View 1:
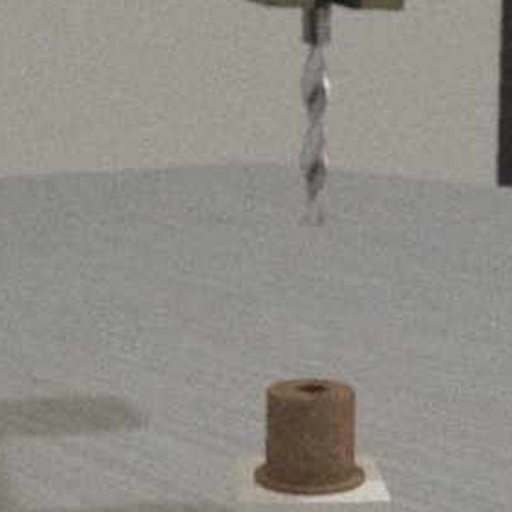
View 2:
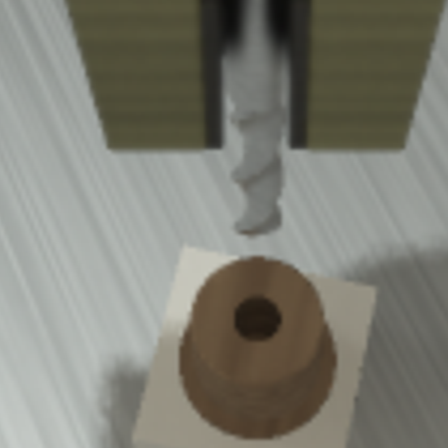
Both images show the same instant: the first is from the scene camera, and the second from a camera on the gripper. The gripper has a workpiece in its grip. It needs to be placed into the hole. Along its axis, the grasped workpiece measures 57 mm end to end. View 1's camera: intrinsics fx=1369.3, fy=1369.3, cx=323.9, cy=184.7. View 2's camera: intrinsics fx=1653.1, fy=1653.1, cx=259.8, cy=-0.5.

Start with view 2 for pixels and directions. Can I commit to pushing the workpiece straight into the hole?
Yes. It's lined up and straight, so push it straight in.
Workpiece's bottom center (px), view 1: (313, 225)
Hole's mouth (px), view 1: (310, 388)
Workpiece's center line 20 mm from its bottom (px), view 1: (315, 111)
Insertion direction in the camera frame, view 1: [-0.01, 1.00, 0.10]
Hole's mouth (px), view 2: (257, 319)
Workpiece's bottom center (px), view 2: (257, 225)
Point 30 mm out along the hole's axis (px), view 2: (256, 224)
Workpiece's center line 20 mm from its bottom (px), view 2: (256, 144)
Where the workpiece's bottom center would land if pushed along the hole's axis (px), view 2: (257, 318)
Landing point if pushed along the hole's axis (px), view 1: (311, 389)
